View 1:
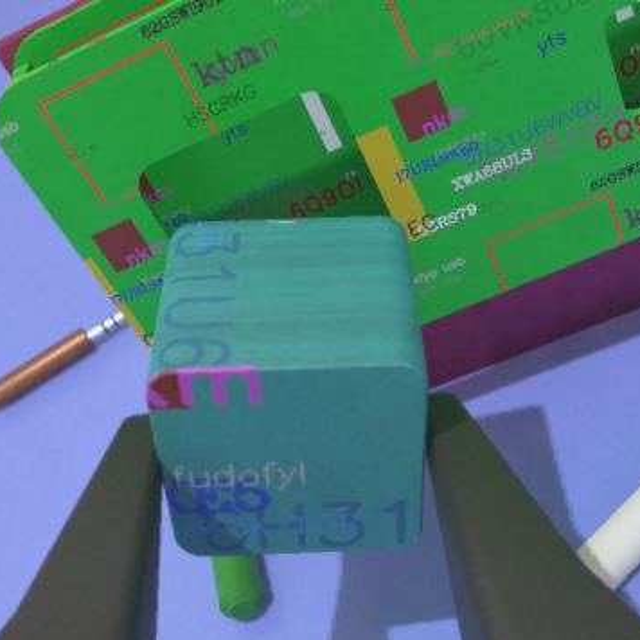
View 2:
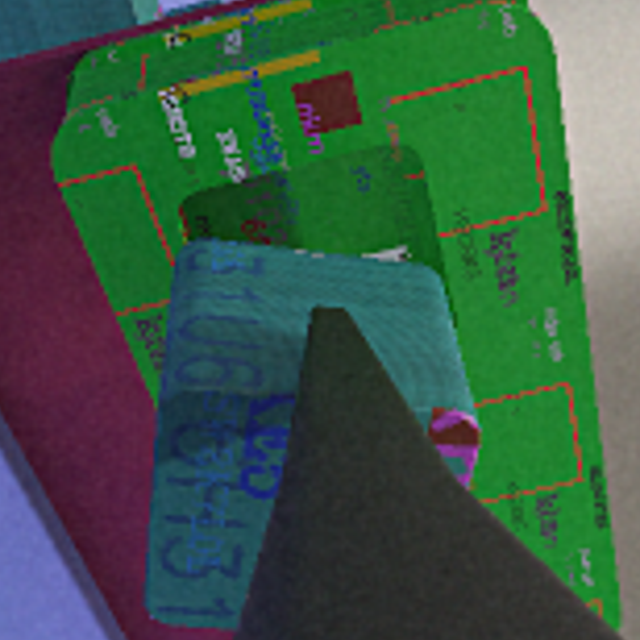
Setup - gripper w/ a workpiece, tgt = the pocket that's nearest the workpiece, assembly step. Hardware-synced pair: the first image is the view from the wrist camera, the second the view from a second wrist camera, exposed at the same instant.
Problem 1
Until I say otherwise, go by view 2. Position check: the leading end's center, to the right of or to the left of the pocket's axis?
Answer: left

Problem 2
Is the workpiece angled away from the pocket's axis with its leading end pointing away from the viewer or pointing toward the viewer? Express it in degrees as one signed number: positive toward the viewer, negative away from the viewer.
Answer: -3

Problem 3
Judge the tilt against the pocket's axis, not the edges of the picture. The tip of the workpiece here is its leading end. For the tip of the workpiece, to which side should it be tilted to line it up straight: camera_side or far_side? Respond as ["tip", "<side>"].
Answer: ["tip", "camera_side"]

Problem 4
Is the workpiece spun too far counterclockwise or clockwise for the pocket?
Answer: Clockwise

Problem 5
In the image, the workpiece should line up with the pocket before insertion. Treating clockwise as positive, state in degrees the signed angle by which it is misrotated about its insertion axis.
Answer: +22°

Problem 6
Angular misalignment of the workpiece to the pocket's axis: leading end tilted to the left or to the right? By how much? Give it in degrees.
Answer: 1 deg right

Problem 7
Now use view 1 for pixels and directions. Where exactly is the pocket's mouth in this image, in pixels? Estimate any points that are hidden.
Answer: (276, 219)

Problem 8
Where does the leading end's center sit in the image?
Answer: (294, 315)

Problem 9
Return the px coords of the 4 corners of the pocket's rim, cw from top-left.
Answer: (127, 175), (329, 81), (412, 259), (231, 335)

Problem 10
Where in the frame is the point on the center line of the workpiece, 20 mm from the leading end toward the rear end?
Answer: (293, 399)

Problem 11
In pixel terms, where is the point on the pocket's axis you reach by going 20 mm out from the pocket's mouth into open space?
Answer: (280, 284)

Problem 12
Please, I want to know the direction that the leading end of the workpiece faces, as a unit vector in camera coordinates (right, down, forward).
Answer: [-0.04, -0.68, 0.73]

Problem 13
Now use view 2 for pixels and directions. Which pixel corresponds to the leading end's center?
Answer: (297, 366)

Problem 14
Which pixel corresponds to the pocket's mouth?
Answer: (323, 274)

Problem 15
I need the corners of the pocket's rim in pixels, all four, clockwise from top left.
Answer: (168, 197), (417, 135), (460, 342), (241, 393)

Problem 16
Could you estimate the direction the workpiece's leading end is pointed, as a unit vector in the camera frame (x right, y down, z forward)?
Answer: [-0.07, -0.62, 0.78]

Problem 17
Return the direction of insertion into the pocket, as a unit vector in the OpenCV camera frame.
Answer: [-0.09, -0.66, 0.75]

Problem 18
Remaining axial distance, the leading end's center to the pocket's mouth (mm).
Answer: 22 mm

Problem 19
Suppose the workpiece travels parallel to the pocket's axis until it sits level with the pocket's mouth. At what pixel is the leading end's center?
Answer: (290, 281)

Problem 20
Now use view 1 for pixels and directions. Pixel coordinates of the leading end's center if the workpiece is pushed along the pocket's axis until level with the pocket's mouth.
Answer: (288, 242)
